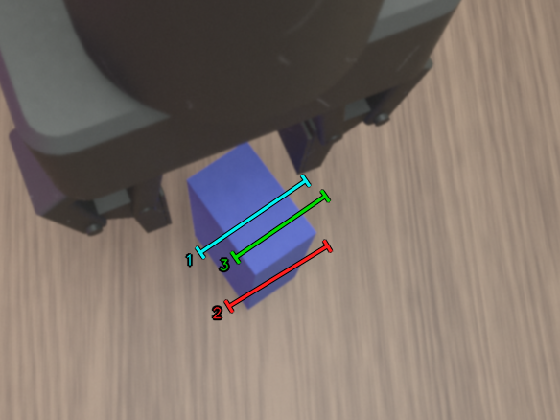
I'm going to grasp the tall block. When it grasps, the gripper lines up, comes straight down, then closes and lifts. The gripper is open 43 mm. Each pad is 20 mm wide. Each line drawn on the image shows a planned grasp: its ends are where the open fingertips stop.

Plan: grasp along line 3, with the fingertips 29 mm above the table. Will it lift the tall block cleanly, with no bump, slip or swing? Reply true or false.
false
